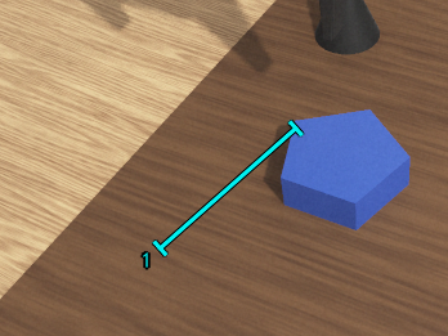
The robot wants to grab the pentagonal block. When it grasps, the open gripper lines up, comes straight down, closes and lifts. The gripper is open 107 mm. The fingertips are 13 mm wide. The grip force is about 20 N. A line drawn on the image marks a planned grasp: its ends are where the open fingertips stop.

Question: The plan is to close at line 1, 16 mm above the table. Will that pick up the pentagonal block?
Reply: No
